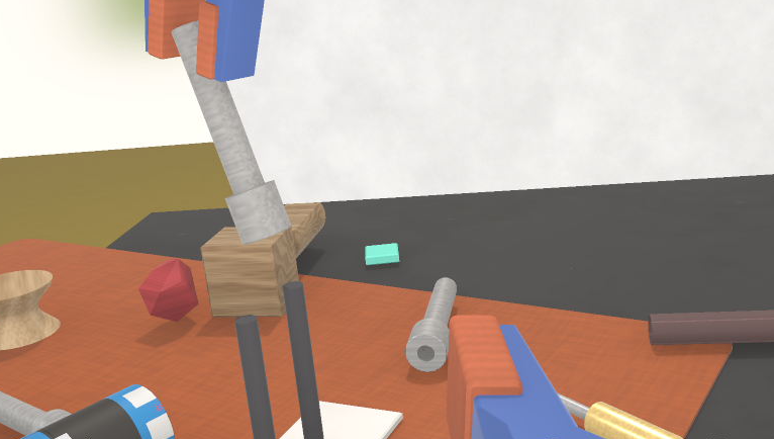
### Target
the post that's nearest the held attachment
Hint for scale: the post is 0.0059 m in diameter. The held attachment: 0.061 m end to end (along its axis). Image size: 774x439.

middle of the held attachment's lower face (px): x=267, y=235
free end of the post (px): x=292, y=285
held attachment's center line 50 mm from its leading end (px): x=202, y=66
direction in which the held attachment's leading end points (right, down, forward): [0.34, 0.93, 0.12]
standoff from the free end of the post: 14.0 mm
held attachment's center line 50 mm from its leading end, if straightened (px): x=241, y=56
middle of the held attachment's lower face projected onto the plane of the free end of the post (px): x=273, y=281
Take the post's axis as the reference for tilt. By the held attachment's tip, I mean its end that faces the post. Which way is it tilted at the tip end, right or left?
right
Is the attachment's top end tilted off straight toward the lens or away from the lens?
Away from the lens, 11.2 degrees.
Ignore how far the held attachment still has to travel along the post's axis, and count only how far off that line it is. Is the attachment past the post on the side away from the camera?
Yes
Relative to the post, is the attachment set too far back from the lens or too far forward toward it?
Too far back from the lens, 5.3 mm.
